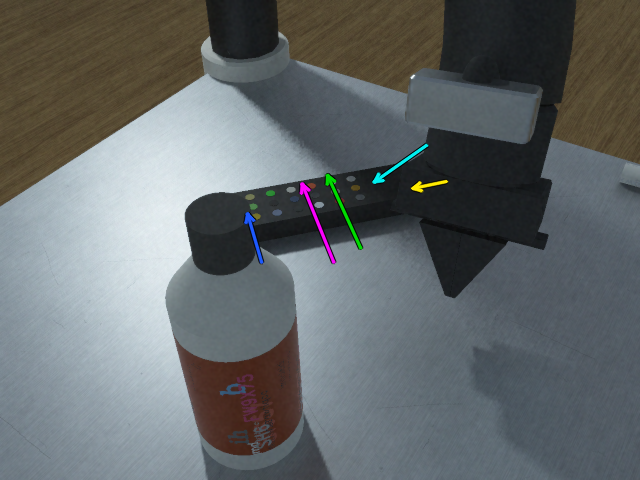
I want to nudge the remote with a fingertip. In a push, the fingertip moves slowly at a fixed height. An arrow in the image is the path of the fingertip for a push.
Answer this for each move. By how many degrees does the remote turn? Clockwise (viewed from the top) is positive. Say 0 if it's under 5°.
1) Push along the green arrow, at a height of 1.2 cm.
-34
